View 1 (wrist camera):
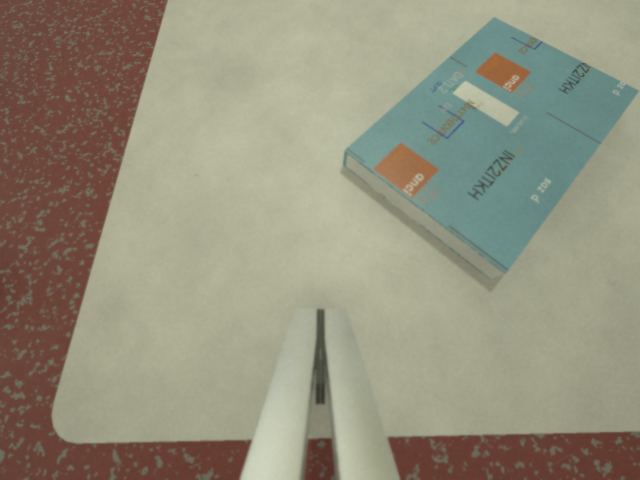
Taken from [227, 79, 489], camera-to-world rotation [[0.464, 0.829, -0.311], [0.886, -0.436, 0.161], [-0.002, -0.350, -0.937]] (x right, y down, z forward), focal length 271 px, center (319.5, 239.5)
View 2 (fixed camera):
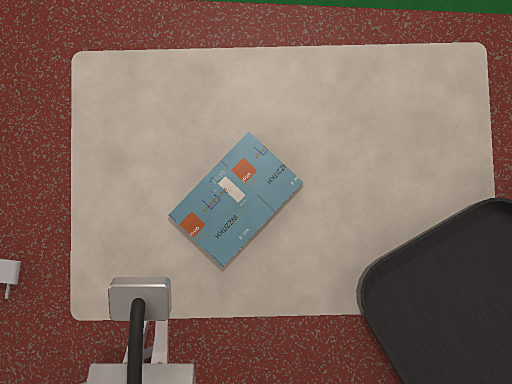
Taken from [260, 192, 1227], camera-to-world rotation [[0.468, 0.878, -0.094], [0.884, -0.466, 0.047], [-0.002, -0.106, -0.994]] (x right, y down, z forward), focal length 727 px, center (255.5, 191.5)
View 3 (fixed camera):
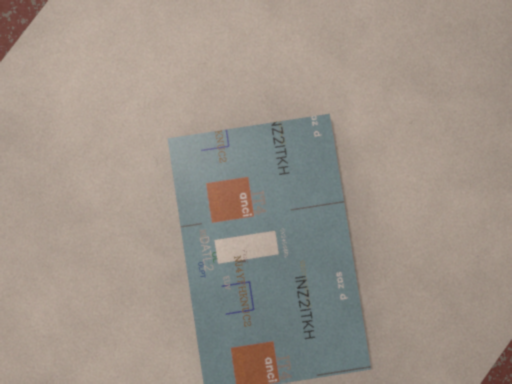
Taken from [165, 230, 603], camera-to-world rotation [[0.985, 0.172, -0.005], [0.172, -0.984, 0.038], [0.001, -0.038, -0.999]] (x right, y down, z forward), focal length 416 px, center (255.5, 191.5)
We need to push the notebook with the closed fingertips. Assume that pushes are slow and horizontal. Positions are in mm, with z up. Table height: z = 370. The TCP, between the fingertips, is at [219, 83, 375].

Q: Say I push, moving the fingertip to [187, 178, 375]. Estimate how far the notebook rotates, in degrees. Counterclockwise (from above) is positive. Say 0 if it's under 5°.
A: 0
